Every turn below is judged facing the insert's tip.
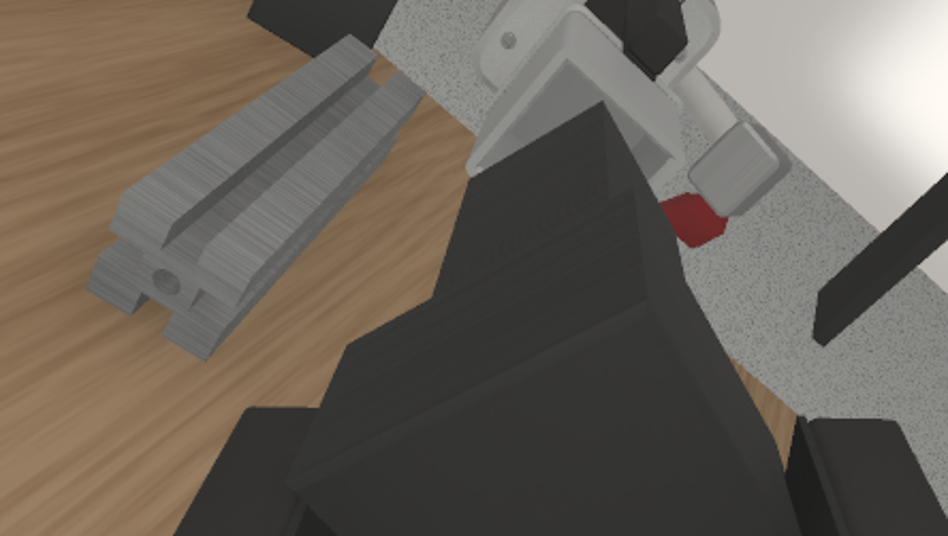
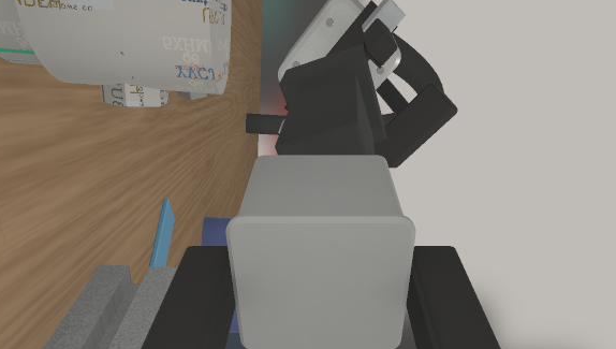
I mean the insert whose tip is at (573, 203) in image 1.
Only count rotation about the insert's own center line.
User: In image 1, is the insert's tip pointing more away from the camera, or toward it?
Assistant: Away

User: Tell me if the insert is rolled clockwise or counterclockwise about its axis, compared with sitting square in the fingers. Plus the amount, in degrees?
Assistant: 31 degrees clockwise
